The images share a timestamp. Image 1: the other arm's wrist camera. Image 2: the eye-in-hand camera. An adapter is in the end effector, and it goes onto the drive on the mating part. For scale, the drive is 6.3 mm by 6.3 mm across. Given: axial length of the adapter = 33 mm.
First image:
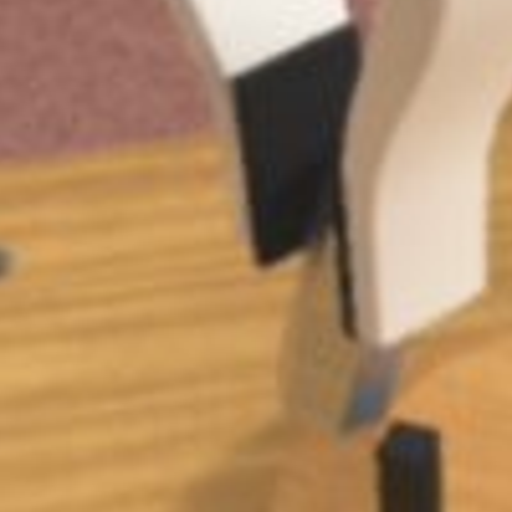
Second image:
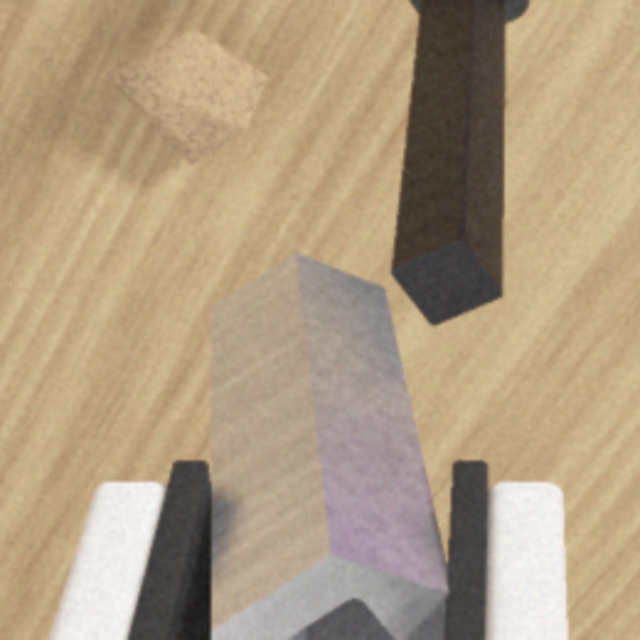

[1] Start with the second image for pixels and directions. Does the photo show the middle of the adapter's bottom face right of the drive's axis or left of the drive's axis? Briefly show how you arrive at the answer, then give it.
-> Leading end at [301, 338], drive at [447, 283]
Gap along the axis ≈ 2.0 mm
Pushed straight on, it lands at [304, 319]
Its miss has a component of 136.8 px left
Scale that way ≈ 13.43 px/mm
Offset = 136.8 / 13.43 = 10.2 mm
Final answer: left

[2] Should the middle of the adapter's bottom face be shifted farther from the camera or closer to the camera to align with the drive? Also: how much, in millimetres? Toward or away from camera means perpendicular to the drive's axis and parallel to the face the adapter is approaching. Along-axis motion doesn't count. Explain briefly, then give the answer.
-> The second image: leading end at [301, 338], drive at [447, 283]
The first image: leading end at [328, 396], drive at [407, 440]
Let g be the gap along the axis, d the offset away from the second image's camera, and s the offset to the right in the second image
s ≈ -10.2 mm
In the second image it looks 4.5 mm out along the axis: 0.66 g + 0.75 d + 0.05 s = 4.5
In the first image it looks 5.9 mm out along the axis: 0.73 g - 0.33 d - 0.59 s = 5.9
Solving: g = 2.0 mm, d = 4.9 mm
Final answer: closer, 4.9 mm

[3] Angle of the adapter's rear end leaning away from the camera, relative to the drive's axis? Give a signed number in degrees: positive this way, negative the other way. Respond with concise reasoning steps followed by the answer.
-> If it were straight, the adapter would be seen about 44° from end-on
It's seen about 31° from end-on
Its rear end leans 44 - 31 = 13° closer to the camera, so its leading end points farther from the camera
Final answer: -13

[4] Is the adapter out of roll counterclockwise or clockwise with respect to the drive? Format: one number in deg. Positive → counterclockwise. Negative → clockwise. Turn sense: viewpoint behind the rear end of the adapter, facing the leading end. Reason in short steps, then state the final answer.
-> Across its leading end, its midline runs from [223, 388] to [379, 288]
Matched to the drive, that would run from [223, 387] to [379, 289]
So it's rolled about 0°
Final answer: 0

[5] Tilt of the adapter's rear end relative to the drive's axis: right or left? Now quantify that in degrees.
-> right, 10°

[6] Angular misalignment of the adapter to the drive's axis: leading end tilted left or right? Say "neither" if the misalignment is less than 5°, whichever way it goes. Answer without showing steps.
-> left
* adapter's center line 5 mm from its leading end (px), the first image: [337, 366]
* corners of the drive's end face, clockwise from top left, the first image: [392, 417], [441, 429], [422, 463], [373, 451]
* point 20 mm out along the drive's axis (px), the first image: [399, 309]
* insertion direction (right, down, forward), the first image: [0.05, 0.65, 0.76]
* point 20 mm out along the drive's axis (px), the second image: [433, 501]
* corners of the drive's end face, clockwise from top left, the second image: [388, 271], [462, 238], [505, 296], [432, 327]
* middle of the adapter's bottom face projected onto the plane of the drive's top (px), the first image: [329, 408]
